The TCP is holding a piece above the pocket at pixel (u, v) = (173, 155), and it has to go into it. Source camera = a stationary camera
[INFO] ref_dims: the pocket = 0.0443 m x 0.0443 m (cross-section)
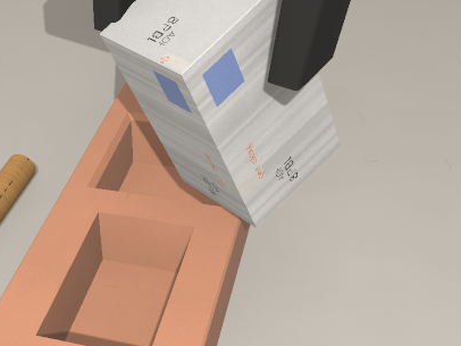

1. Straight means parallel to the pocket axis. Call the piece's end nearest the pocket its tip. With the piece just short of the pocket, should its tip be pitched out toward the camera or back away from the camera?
Out toward the camera
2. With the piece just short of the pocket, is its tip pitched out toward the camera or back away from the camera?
Back away from the camera
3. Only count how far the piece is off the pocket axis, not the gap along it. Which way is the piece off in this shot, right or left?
It's off to the right.
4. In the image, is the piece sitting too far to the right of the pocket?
Yes
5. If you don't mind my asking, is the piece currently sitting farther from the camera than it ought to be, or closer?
closer
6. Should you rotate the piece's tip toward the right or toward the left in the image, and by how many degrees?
Toward the left, 21°
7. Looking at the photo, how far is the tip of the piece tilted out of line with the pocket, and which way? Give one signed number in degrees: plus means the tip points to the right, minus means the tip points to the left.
21°
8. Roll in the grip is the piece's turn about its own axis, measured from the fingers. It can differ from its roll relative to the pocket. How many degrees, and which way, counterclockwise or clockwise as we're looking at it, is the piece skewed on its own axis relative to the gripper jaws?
18 degrees clockwise
